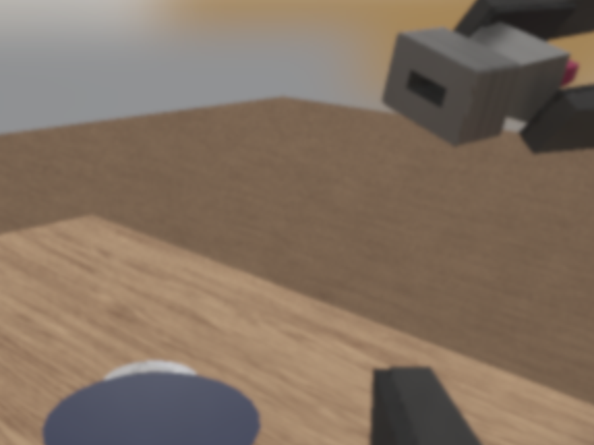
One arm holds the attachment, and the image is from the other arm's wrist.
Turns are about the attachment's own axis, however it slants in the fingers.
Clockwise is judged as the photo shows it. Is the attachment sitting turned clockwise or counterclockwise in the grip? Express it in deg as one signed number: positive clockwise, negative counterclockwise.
-24
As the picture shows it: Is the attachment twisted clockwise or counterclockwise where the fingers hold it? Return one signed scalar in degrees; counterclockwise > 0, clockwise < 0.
24
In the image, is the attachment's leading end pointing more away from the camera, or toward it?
toward
